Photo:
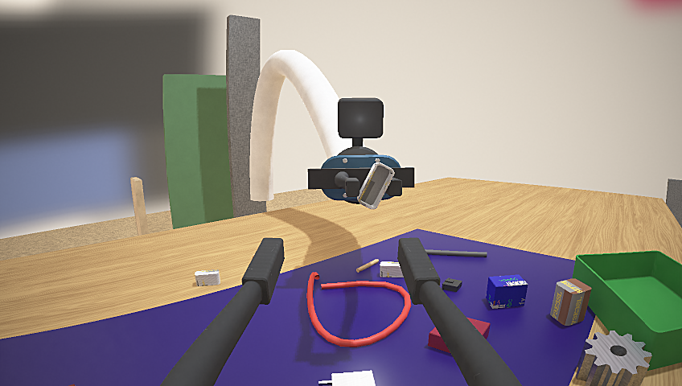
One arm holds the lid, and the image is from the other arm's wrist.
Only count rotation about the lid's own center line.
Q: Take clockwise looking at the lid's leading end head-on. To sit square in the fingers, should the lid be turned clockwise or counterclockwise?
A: counterclockwise
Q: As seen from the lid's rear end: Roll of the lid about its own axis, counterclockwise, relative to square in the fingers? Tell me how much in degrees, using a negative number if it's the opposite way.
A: 28
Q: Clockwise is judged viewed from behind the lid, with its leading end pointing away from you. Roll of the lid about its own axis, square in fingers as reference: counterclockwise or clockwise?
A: counterclockwise
